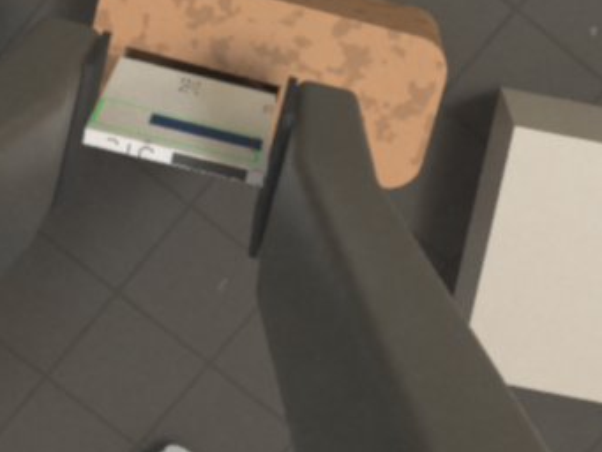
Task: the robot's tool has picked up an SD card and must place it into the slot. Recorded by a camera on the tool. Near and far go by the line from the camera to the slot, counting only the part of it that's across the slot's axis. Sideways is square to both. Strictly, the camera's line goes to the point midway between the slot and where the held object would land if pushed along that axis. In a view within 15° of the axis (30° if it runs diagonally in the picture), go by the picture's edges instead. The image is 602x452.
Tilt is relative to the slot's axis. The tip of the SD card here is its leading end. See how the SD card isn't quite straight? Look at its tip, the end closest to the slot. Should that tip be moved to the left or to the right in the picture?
Right
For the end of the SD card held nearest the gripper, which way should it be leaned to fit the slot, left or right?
left
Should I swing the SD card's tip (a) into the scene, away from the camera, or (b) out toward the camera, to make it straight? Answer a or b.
a
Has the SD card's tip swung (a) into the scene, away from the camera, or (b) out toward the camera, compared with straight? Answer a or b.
b
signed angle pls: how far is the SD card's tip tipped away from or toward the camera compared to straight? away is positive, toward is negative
-3.0°
